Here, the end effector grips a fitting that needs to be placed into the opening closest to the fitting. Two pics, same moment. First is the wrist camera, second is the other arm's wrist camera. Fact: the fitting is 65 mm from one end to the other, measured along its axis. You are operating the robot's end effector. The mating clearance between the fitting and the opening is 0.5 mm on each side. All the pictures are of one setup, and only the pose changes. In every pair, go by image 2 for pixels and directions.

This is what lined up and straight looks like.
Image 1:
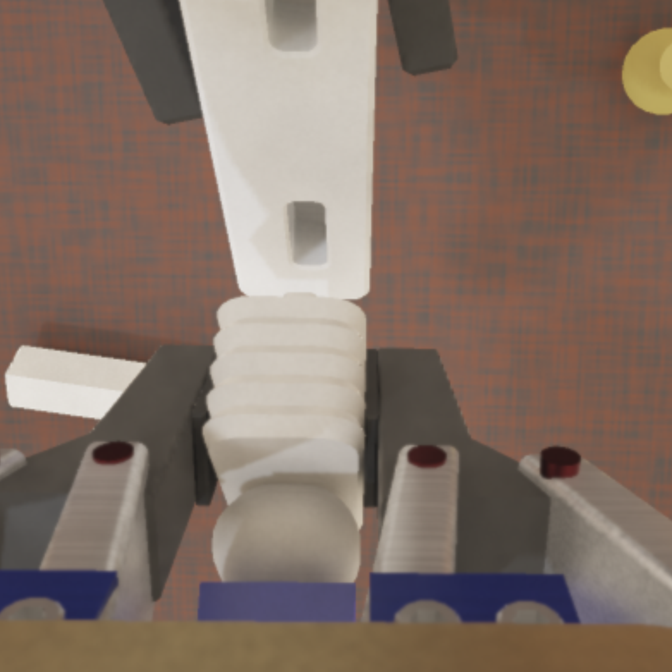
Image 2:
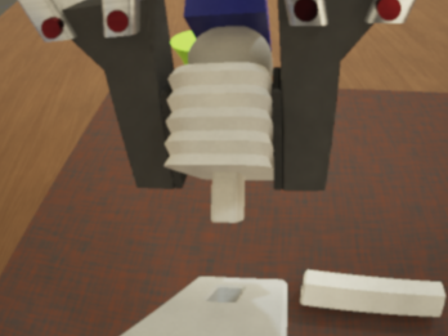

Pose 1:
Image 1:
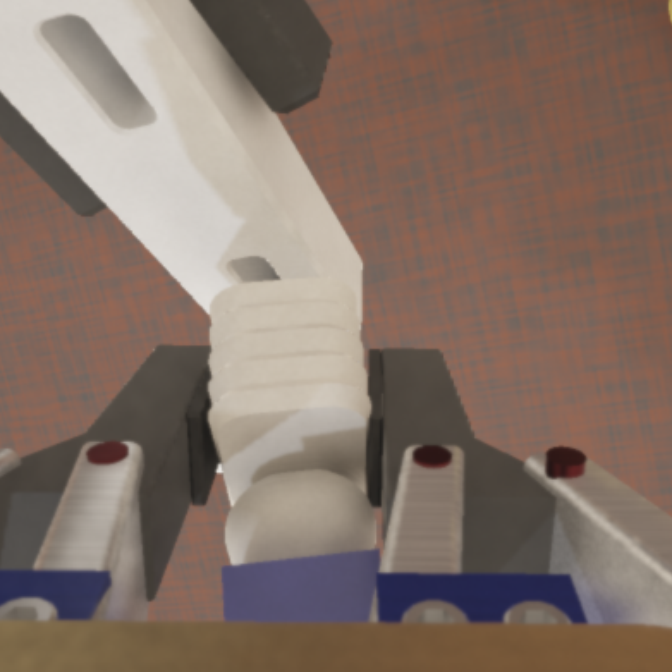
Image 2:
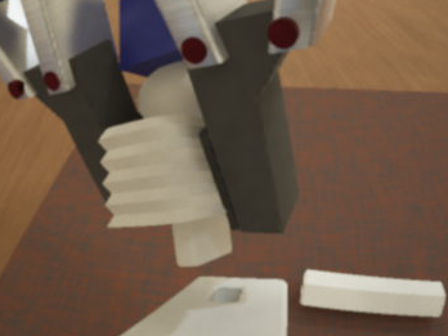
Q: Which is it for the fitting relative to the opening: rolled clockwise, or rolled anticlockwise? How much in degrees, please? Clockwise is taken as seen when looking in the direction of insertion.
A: 19.7 degrees clockwise
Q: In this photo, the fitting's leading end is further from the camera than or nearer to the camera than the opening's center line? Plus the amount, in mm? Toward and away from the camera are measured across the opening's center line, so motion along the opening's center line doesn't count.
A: 0.1 mm further
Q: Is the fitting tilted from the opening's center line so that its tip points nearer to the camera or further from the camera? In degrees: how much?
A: 2.0 degrees further
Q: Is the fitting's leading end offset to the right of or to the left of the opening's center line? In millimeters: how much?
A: 4.8 mm left
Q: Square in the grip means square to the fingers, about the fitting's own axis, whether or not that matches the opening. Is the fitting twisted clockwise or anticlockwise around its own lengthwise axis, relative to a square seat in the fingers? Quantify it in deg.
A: 0.2 degrees anticlockwise

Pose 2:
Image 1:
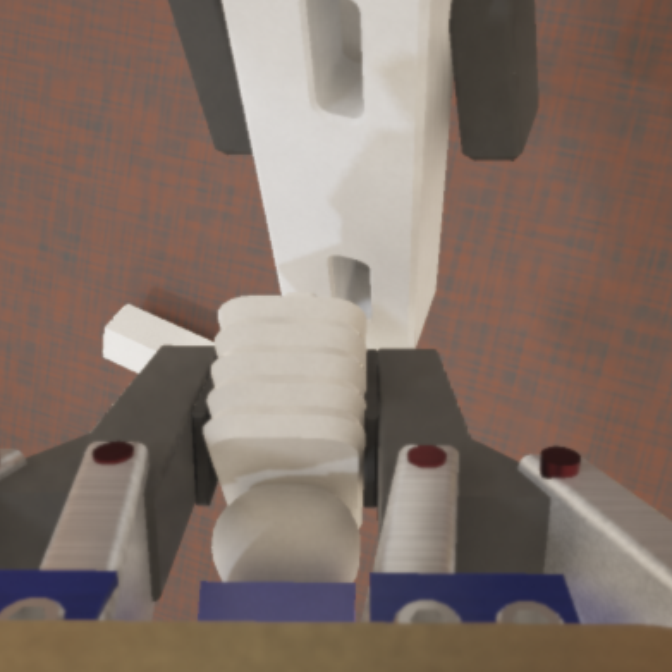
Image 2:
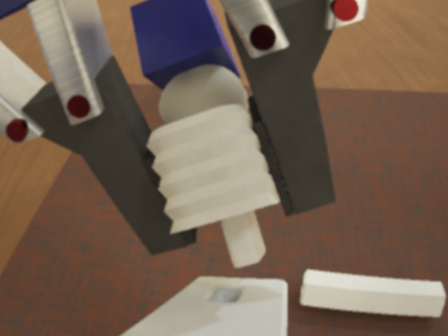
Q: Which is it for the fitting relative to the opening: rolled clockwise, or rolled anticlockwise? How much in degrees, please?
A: 2.5 degrees clockwise
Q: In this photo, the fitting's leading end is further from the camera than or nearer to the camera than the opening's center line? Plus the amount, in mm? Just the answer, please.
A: 1.6 mm nearer
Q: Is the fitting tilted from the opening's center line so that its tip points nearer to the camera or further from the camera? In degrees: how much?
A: 1.4 degrees nearer
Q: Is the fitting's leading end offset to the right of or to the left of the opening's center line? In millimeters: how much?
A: 5.6 mm right
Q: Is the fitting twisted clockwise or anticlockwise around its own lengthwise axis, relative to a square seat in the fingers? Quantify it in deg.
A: 0.5 degrees clockwise

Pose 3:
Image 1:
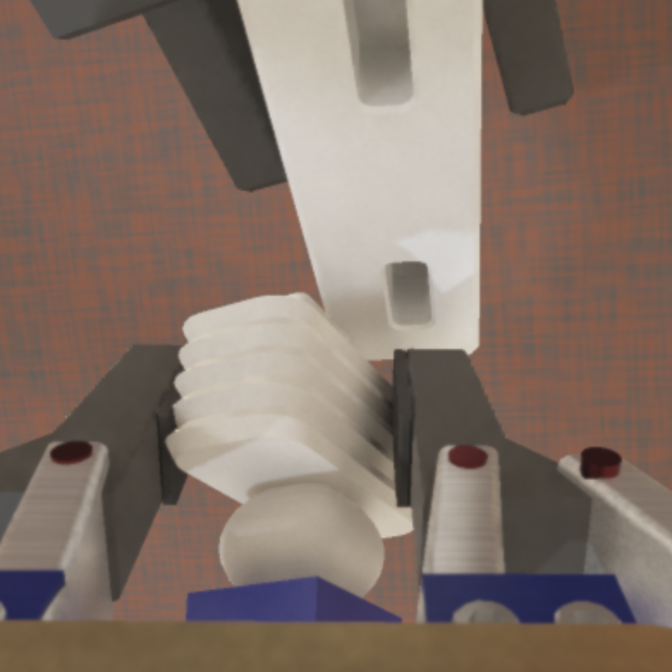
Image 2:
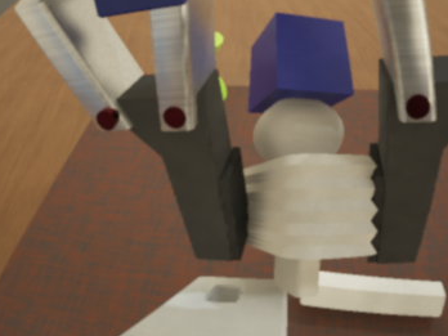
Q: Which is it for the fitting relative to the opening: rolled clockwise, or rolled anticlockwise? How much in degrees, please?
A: 20.0 degrees anticlockwise
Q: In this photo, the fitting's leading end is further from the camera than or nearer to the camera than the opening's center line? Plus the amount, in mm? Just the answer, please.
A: 4.2 mm further
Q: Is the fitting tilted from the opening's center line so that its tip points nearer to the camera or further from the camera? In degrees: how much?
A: 0.0 degrees
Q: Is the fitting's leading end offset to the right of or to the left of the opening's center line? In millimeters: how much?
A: 16.3 mm right
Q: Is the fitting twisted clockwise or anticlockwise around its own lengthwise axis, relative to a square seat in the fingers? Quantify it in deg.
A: 26.9 degrees anticlockwise
